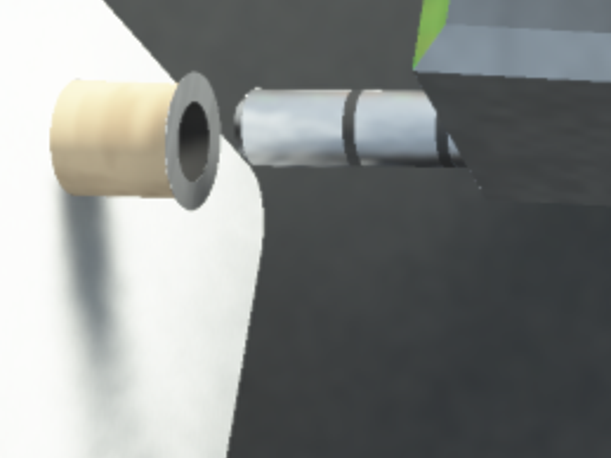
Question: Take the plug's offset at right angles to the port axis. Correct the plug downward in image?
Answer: Yes
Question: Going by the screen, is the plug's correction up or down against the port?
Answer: The correction is down on the screen.
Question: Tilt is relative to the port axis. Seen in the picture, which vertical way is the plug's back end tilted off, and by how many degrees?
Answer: Up, 2°
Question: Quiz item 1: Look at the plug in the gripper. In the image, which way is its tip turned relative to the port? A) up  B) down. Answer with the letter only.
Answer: B
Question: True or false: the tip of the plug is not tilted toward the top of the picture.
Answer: True
